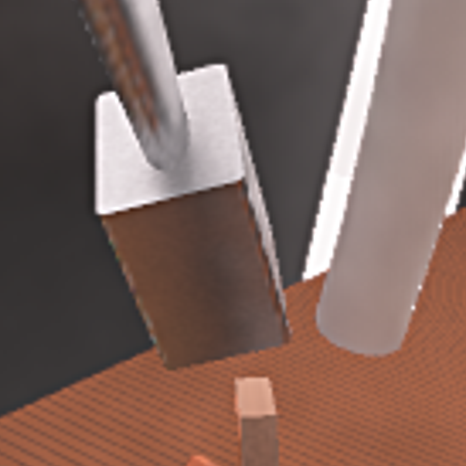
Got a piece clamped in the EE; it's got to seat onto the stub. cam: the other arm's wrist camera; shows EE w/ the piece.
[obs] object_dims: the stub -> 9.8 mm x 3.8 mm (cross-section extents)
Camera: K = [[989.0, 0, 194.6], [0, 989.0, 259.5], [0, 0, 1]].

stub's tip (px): (255,396)
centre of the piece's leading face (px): (220,293)
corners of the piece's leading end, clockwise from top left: (157,249), (269,222), (293,345), (165,374)
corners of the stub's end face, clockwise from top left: (235,379), (268,376), (276,414), (240,417)
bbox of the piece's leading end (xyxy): [157, 222, 293, 374]
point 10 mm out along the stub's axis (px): (250,309)
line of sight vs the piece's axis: 46 degrees
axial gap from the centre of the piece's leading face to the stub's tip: 10.0 mm
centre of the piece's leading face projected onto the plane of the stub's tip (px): (225,376)
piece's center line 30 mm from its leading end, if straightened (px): (201,16)
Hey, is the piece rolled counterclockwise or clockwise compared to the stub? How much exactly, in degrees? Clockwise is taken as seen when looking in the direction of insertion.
clockwise, 1 degree
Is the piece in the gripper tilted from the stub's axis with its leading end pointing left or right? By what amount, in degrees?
right, 11 degrees
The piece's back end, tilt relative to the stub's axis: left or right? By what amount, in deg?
left, 11 degrees
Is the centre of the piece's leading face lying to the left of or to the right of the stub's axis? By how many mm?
left, 3.1 mm
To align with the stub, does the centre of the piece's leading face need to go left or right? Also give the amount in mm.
right, 3.1 mm
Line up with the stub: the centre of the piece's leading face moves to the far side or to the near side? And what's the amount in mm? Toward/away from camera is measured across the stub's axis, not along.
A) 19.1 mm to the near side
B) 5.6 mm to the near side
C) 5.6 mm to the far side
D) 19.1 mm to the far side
B
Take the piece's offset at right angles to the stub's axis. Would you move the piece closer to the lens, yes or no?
Yes
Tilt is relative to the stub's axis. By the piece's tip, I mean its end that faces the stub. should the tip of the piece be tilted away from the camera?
no
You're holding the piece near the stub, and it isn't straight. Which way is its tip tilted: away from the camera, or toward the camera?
away
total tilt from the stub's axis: 28 degrees
